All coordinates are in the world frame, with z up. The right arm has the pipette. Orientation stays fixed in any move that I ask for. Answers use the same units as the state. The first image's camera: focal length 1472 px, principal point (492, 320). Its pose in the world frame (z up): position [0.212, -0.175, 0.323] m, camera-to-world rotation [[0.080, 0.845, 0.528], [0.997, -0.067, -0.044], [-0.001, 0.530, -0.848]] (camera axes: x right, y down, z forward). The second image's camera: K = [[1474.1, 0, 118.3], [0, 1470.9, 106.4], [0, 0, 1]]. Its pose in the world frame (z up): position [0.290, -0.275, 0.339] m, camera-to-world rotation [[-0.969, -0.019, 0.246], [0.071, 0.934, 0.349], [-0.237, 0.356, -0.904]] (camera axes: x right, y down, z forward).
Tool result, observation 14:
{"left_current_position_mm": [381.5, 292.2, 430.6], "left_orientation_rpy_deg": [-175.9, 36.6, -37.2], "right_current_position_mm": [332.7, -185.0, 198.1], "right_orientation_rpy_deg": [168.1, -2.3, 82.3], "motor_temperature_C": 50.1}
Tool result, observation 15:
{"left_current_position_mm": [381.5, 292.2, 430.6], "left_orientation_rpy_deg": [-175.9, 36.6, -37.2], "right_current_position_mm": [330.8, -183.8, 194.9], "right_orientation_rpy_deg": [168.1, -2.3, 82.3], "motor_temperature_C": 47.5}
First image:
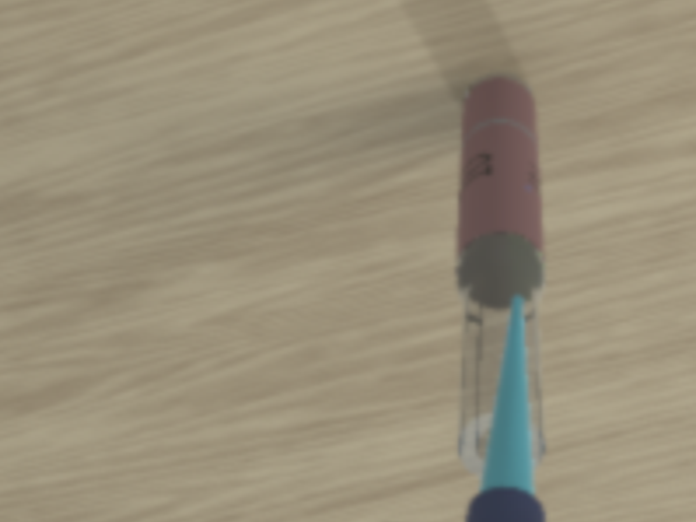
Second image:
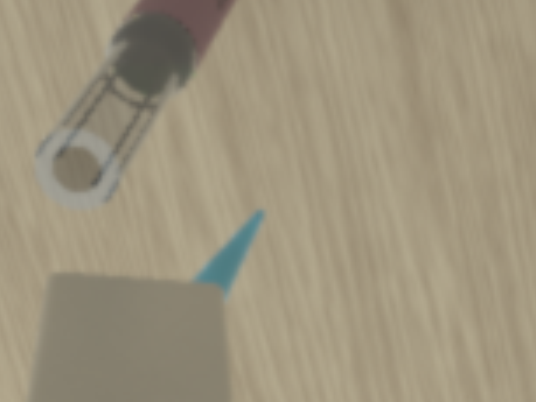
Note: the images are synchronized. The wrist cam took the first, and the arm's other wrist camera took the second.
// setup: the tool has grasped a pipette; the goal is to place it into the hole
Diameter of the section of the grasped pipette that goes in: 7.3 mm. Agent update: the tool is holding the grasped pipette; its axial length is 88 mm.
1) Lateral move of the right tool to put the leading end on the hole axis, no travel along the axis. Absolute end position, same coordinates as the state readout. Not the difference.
[360.3, -188.4, 194.9]
